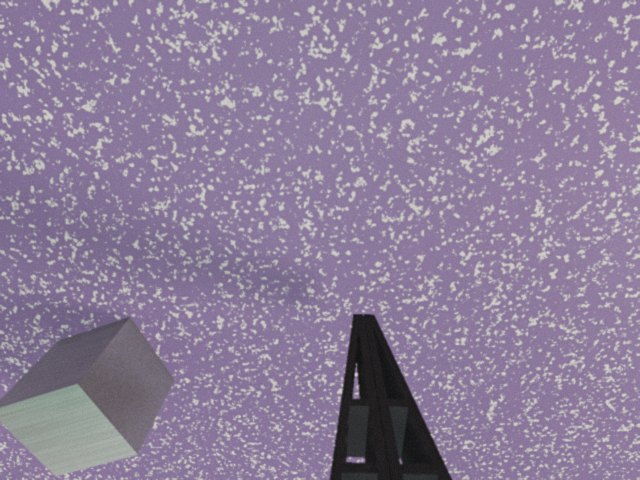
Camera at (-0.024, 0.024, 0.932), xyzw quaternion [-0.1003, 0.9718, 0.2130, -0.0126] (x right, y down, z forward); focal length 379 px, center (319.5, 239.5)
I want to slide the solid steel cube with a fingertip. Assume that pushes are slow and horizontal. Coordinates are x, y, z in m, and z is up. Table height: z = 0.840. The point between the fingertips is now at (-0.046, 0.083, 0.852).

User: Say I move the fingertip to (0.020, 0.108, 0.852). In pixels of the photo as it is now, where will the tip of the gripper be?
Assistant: (106, 361)

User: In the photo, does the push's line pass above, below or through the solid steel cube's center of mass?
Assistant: Above it

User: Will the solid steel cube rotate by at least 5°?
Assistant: Yes.
